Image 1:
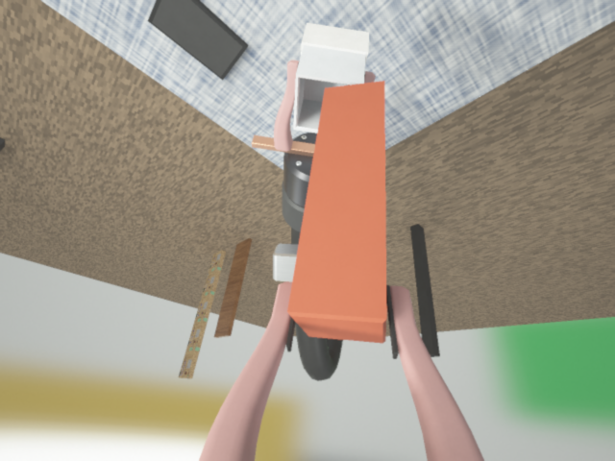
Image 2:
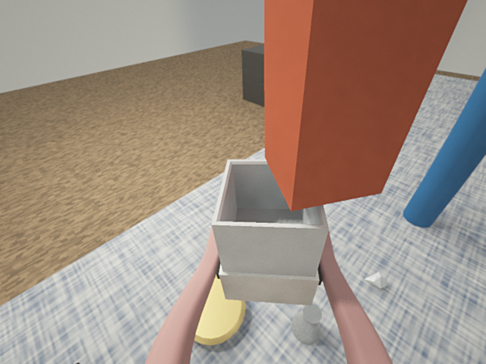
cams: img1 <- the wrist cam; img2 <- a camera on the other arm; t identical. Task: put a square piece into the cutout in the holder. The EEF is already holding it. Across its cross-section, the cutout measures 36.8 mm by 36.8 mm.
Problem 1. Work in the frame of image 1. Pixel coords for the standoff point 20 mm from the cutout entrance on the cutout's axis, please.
[322, 129]

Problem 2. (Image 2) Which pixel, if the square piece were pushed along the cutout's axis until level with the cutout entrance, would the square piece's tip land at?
[315, 180]

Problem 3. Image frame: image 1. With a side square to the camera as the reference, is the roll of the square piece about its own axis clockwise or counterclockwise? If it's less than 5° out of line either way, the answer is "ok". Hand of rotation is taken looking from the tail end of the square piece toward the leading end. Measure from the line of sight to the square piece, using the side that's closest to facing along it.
counterclockwise

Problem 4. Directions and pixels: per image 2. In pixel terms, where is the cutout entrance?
[269, 187]

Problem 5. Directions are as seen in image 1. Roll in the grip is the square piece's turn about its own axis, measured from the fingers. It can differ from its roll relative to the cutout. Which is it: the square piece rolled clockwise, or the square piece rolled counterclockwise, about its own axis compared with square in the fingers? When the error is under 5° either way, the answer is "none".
counterclockwise

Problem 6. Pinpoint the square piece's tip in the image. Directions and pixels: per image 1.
[356, 109]

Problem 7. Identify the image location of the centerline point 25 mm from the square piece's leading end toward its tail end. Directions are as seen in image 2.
[325, 120]

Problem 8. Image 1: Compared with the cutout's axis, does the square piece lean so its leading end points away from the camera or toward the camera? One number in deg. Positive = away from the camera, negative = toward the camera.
0

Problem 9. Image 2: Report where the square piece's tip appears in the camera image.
[315, 175]

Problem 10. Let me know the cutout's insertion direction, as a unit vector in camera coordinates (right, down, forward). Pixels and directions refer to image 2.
[0.06, 0.76, 0.65]

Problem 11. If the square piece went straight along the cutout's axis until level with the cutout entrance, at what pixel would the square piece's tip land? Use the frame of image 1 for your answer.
[356, 106]

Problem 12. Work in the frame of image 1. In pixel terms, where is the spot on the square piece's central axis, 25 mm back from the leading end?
[354, 135]

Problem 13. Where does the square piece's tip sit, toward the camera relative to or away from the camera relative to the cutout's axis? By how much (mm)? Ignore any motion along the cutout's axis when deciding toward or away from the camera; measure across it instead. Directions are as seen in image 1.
toward, 3.9 mm

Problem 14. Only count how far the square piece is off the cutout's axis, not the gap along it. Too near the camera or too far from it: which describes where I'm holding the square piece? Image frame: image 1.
Too near the camera.

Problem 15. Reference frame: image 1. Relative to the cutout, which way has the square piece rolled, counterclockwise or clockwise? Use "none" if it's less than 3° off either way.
counterclockwise

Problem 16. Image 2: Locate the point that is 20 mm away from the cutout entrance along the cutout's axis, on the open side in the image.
[269, 147]

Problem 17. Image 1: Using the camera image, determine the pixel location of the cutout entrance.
[325, 109]

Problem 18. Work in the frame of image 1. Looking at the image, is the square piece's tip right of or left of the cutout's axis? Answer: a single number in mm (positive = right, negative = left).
20.1

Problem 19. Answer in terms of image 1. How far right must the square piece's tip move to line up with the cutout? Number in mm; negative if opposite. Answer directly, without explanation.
-20.1
